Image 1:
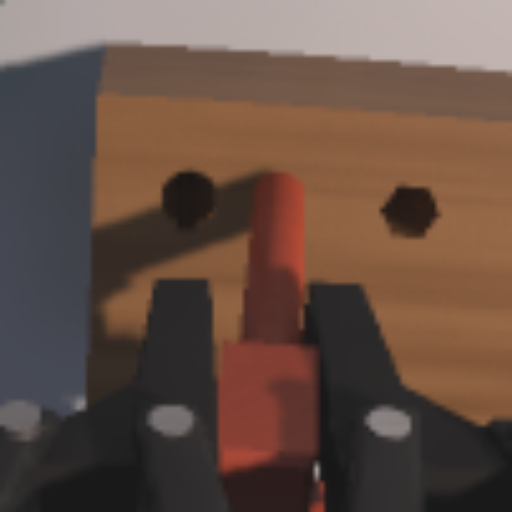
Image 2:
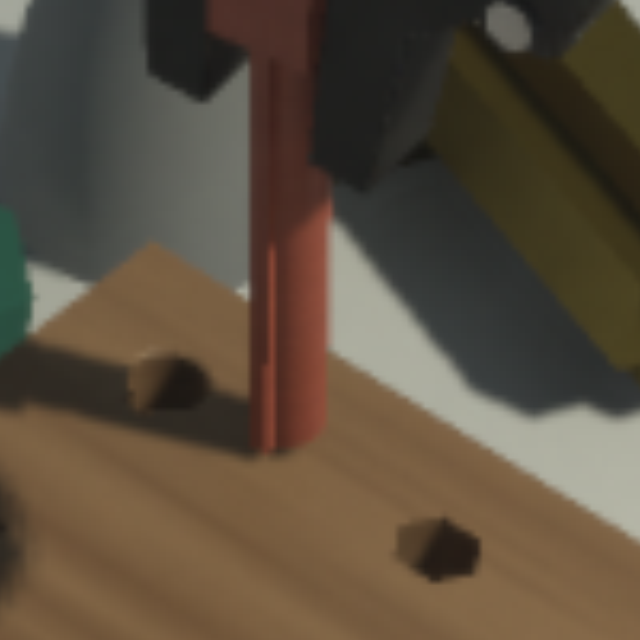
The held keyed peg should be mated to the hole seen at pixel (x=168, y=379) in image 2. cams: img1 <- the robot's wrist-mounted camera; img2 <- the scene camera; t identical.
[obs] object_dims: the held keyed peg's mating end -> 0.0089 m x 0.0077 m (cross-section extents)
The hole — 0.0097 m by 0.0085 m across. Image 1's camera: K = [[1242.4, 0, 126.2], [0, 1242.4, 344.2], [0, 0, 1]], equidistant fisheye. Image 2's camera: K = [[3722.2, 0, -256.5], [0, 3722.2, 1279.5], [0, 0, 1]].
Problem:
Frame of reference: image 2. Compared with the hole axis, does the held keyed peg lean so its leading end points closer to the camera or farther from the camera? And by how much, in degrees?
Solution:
farther, 4 deg

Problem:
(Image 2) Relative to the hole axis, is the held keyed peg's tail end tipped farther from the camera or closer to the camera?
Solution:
closer

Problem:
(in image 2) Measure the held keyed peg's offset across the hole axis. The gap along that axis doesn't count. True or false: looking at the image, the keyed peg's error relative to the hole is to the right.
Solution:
True

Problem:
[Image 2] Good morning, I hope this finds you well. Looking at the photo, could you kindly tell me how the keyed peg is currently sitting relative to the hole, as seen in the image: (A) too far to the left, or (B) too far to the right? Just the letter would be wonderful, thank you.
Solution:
B

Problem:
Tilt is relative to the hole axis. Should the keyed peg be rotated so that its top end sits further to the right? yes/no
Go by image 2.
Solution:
yes

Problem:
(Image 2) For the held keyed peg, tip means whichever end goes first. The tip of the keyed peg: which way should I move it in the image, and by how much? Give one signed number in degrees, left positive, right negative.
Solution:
9°

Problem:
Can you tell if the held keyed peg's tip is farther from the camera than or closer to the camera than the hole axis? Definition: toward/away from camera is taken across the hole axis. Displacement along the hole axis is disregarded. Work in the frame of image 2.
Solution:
closer
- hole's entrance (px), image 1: [188, 198]
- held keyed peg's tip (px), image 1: [279, 195]
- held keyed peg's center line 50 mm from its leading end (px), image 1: [267, 385]
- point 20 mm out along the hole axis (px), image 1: [192, 246]
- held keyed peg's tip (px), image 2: [287, 420]
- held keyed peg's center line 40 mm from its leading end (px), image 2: [292, 103]
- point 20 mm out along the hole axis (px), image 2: [198, 224]
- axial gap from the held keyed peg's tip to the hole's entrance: 2.0 mm
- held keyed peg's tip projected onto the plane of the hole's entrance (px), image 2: [284, 435]
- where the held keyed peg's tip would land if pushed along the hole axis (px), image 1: [278, 190]
